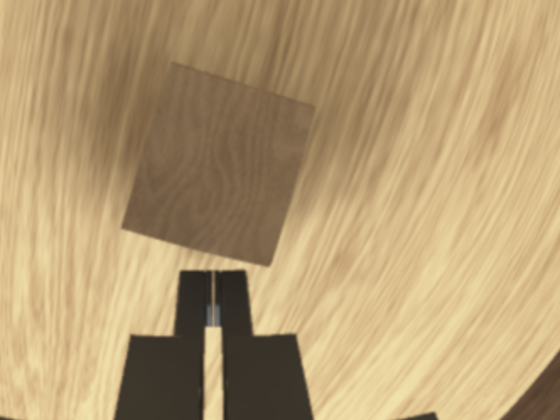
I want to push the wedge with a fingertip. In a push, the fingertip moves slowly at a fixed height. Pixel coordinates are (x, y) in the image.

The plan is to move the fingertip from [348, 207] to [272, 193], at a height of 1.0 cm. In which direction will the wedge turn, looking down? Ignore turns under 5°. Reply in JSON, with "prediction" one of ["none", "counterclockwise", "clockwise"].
{"prediction": "none"}
